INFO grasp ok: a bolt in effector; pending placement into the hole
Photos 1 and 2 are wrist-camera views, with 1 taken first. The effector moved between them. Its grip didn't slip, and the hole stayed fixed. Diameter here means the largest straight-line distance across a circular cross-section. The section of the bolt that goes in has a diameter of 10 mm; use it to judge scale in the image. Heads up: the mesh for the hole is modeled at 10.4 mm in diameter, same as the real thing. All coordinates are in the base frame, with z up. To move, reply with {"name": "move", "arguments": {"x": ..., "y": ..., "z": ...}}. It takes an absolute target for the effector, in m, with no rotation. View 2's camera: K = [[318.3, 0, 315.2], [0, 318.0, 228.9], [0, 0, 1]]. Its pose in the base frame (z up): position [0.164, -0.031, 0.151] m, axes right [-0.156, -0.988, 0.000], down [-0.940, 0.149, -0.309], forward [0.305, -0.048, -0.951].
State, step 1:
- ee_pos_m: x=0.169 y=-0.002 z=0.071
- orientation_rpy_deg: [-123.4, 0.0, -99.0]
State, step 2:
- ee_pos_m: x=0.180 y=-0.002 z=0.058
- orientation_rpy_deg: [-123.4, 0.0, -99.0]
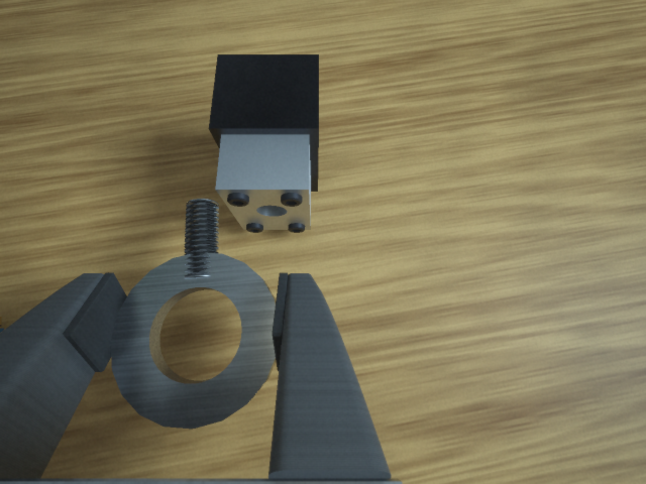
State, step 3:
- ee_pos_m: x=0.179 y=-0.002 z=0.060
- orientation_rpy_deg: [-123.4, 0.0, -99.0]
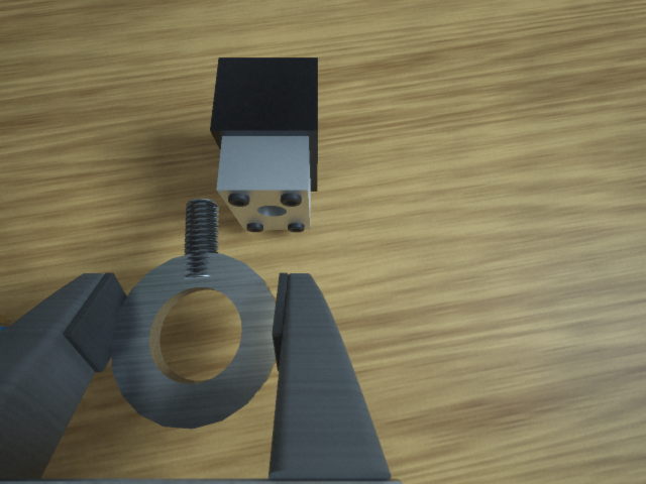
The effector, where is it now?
x=0.179 y=-0.002 z=0.060
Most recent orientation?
[-123.4, 0.0, -99.0]
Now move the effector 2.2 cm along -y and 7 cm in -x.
{"name": "move", "arguments": {"x": 0.109, "y": -0.024, "z": 0.060}}
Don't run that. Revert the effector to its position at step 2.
{"name": "move", "arguments": {"x": 0.180, "y": -0.002, "z": 0.058}}
